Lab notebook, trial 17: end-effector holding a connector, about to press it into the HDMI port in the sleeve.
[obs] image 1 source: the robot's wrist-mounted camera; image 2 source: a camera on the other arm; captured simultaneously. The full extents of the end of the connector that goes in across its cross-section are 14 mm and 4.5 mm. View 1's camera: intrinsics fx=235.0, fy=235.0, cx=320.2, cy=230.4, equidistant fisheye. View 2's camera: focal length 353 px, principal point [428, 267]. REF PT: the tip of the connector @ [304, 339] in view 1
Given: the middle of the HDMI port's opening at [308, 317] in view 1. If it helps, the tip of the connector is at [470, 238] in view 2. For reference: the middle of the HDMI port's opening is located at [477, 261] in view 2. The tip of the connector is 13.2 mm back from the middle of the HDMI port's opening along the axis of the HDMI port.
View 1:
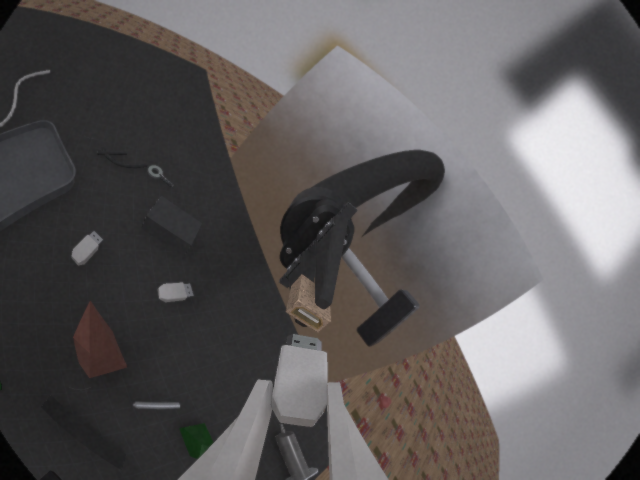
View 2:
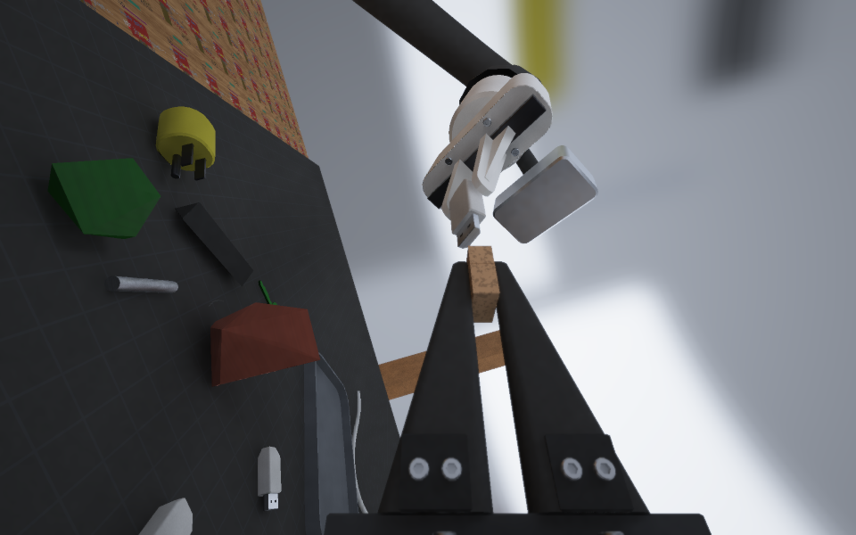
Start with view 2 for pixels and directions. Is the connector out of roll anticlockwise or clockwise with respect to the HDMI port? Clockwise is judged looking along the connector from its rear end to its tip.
Anticlockwise
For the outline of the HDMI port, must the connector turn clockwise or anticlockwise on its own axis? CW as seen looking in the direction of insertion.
Clockwise
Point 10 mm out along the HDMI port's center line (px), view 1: [307, 332]
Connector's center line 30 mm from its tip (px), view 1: [298, 401]
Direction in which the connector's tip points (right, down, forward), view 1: [0.01, -0.31, 0.95]
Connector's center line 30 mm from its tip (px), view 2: [464, 197]
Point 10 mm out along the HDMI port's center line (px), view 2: [475, 244]
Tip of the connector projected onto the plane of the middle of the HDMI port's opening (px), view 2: [473, 261]
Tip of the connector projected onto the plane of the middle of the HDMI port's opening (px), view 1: [306, 319]
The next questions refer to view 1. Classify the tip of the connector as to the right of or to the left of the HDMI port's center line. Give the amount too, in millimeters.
Left, 1 mm
